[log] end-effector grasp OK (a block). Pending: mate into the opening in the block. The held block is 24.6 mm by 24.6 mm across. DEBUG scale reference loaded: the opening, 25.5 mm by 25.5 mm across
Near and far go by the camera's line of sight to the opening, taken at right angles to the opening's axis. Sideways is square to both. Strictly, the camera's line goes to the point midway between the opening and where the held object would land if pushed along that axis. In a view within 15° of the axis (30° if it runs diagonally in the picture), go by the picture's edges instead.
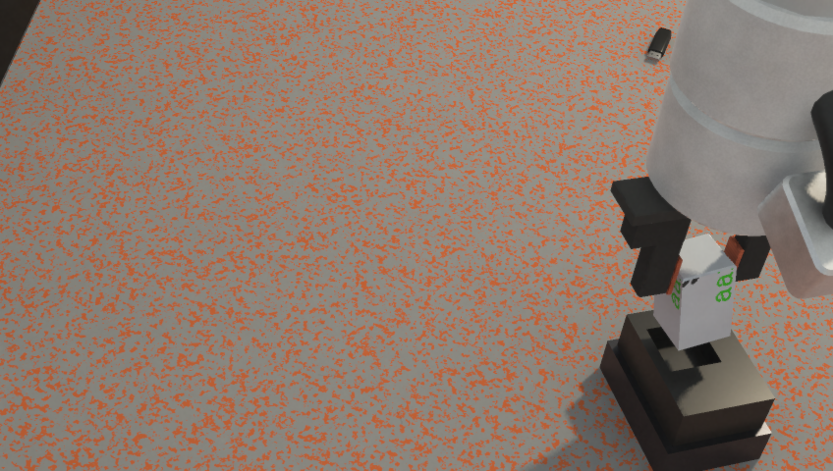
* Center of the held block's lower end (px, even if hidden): [691, 326]
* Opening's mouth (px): [683, 345]
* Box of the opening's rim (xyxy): [646, 320, 721, 371]
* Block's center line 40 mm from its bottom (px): [695, 256]
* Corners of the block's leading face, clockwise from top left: [655, 317], [702, 304], [727, 336], [679, 350]
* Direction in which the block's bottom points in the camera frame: [0.09, 0.79, 0.61]
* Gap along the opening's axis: 12.4 mm
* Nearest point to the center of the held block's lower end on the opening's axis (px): [690, 327]
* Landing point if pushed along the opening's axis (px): [684, 345]
